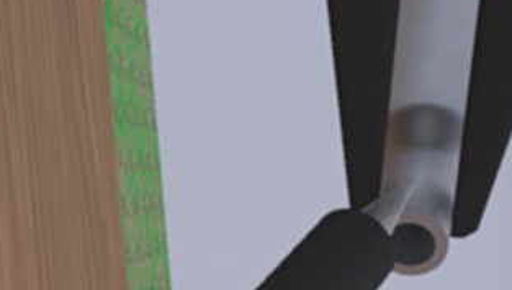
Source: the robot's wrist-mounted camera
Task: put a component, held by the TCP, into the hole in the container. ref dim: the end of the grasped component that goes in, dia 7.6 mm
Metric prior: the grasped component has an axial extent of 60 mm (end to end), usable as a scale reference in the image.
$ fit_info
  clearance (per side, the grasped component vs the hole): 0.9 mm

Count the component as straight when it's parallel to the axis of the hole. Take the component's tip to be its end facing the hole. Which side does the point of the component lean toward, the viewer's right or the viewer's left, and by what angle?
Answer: The viewer's right, 17.5°

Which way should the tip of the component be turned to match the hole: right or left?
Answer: Left

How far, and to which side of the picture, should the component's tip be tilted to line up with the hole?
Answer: 17.5° to the left

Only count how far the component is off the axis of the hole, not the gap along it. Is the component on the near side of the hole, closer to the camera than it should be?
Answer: Yes
